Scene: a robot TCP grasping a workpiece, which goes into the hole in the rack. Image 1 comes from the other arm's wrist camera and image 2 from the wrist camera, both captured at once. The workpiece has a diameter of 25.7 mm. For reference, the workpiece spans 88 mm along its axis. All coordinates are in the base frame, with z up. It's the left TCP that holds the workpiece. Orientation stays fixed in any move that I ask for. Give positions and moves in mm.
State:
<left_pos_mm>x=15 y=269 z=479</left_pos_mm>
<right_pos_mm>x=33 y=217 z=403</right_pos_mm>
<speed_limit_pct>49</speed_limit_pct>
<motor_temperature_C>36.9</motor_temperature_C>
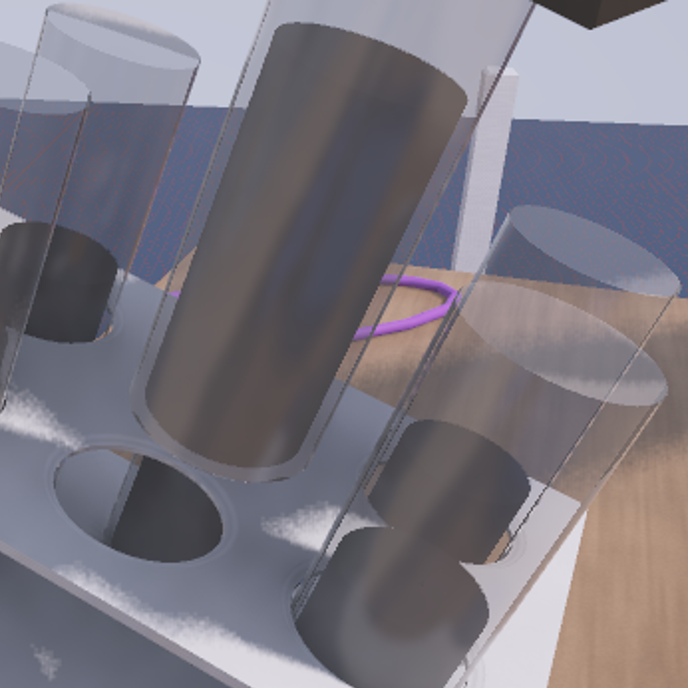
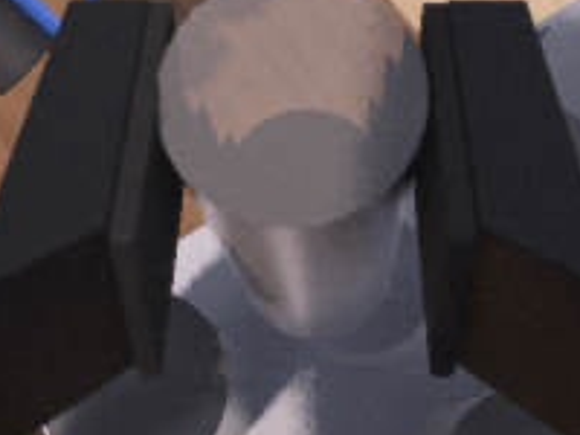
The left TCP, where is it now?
x=15 y=269 z=479

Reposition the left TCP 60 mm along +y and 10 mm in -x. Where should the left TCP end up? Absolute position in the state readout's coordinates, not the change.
x=5 y=329 z=479
